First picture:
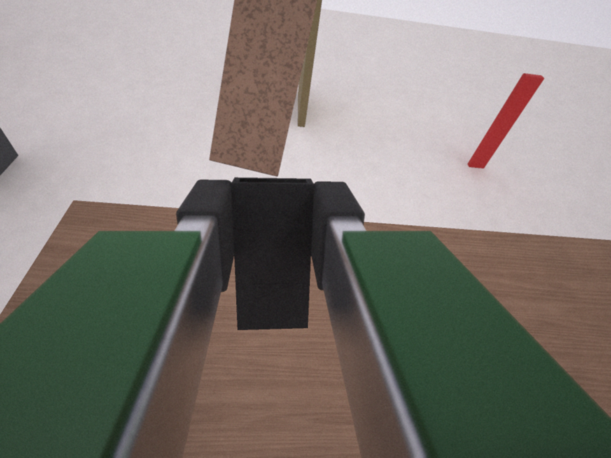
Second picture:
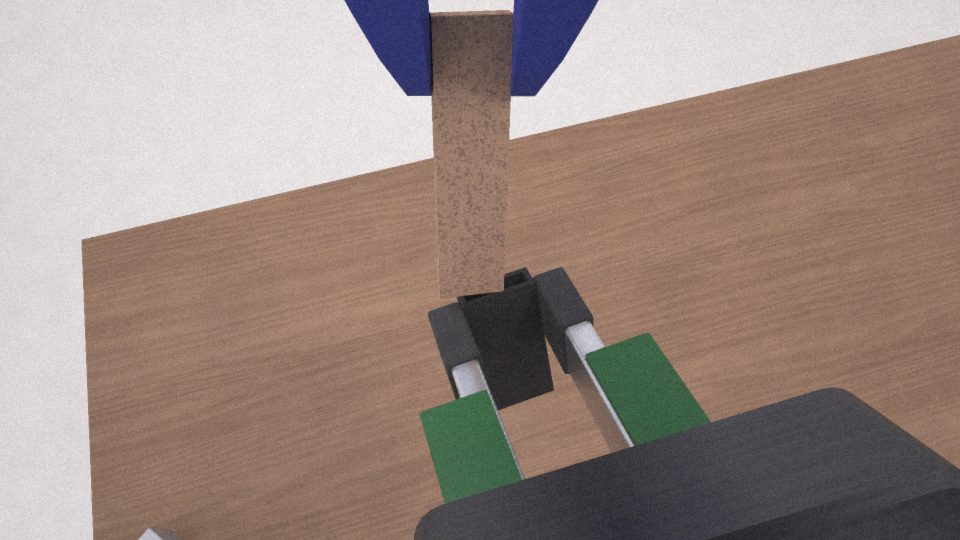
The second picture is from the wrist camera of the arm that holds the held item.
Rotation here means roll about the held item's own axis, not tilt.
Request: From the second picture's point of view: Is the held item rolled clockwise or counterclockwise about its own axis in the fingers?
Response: counterclockwise
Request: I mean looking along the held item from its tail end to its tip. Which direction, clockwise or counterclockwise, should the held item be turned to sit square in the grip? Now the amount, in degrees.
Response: clockwise, 11°
